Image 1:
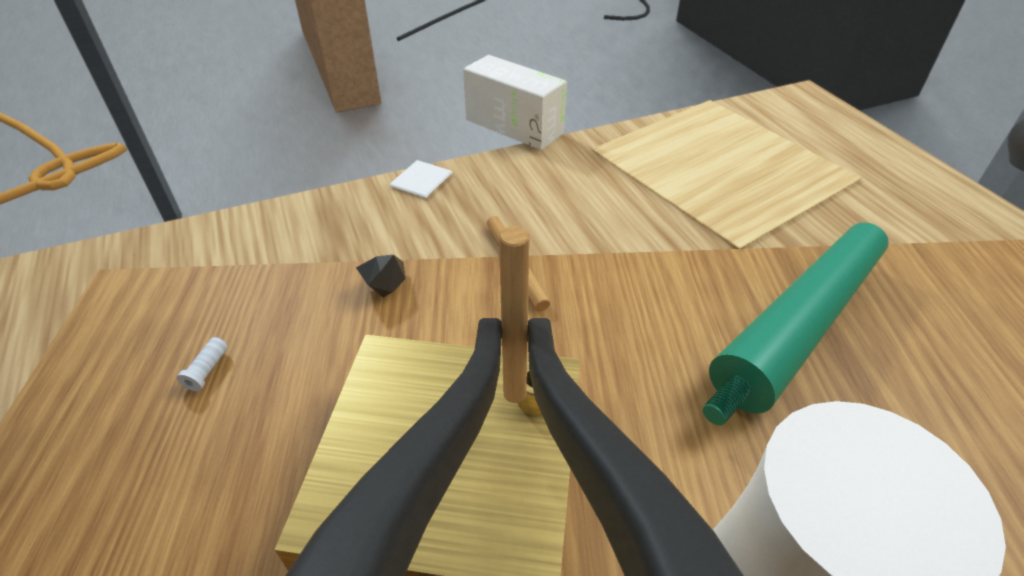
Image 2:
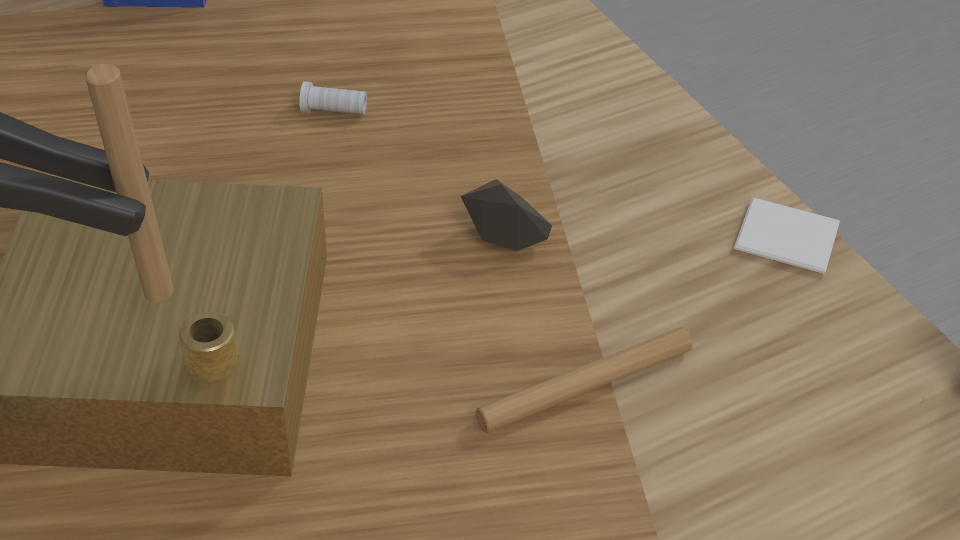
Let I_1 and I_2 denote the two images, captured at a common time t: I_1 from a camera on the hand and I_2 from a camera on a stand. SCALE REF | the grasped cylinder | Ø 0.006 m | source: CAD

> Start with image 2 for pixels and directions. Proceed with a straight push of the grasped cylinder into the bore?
Not yet. Tilt the grasped cylinder's tail end 2.1° to the right, pivoting on its tip. Shift the grasped cylinder 7.8 mm to the right and 7.6 mm nearer to the camera. Then slide it straight in.
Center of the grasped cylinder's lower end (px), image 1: (514, 393)
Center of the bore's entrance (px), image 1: (537, 378)
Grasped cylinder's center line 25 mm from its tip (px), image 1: (514, 332)
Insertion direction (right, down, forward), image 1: [0.00, 0.72, 0.70]
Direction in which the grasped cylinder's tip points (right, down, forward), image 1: [0.00, 0.69, 0.72]
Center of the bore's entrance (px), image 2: (206, 330)
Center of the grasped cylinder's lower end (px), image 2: (158, 292)
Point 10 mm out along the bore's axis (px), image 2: (200, 295)
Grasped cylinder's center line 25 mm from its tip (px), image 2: (135, 200)
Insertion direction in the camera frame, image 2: [-0.03, 0.71, 0.70]
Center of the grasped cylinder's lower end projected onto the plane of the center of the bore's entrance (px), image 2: (162, 310)
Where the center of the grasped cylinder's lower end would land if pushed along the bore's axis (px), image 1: (514, 406)
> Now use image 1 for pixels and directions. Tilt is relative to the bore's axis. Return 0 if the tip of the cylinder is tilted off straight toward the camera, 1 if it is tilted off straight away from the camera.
1
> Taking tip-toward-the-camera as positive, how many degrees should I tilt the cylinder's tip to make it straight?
2.2 degrees
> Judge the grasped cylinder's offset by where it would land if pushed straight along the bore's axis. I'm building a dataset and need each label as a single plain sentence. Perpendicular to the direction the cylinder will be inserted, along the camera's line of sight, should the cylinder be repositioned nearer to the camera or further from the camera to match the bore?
It should be repositioned further from the camera.
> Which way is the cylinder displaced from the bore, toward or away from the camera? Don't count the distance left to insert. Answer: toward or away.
toward
